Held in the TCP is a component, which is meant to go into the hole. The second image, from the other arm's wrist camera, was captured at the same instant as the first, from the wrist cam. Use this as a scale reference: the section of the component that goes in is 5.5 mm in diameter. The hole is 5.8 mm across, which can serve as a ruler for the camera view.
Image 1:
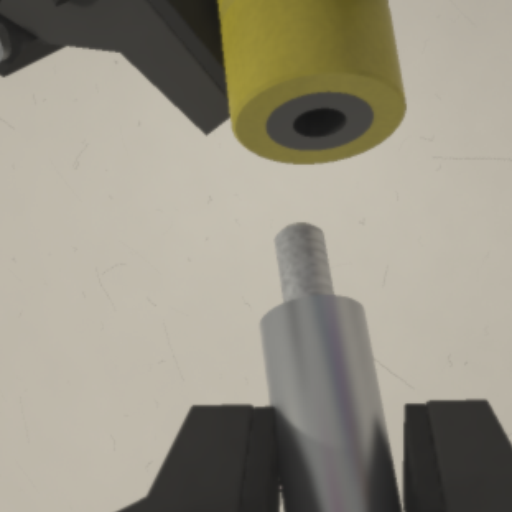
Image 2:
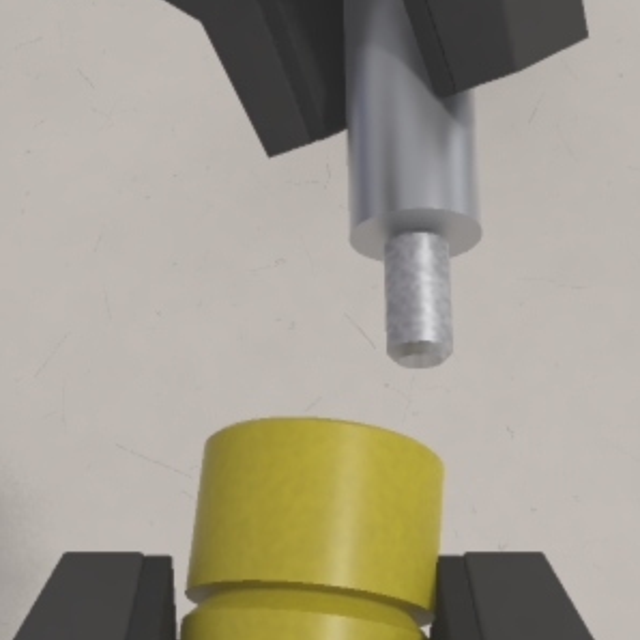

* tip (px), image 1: (298, 231)
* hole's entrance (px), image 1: (319, 122)
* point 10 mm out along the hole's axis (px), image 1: (331, 207)
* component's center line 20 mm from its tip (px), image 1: (325, 399)
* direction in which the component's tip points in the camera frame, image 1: [-0.16, -0.90, 0.42]
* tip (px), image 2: (420, 361)
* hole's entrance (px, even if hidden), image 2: (324, 456)
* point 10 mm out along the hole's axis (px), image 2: (335, 339)
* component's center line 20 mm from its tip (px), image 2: (411, 141)
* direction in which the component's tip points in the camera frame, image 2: [0.01, 0.97, -0.25]
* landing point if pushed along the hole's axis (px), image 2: (412, 471)
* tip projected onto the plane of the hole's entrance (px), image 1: (288, 155)

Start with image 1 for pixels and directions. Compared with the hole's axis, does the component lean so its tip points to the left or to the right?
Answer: left

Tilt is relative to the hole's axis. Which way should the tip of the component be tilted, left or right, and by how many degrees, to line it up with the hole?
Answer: Right, 2 degrees

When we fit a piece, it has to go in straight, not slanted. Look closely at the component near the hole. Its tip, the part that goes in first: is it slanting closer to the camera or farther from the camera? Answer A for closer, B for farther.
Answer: B

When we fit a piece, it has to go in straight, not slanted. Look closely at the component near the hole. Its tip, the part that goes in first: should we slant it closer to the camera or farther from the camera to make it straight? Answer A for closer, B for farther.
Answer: A

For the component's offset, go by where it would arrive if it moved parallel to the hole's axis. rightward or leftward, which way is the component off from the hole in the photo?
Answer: leftward

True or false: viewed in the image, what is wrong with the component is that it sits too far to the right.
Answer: False

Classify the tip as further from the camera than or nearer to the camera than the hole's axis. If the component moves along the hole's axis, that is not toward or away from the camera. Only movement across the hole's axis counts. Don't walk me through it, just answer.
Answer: further

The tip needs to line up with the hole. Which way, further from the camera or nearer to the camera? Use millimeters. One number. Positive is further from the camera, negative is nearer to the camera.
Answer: -6.2

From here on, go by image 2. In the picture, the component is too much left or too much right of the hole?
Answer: Too much right

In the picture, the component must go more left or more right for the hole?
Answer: More left

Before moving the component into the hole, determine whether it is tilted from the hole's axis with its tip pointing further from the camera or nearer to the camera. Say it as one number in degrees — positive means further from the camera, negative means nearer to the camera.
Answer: +4

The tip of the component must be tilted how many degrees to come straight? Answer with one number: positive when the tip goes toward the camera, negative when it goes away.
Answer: +4°

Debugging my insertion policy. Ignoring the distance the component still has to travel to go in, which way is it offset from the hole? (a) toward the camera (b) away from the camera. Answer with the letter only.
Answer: b

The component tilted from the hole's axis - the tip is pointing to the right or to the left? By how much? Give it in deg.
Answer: 6 degrees right
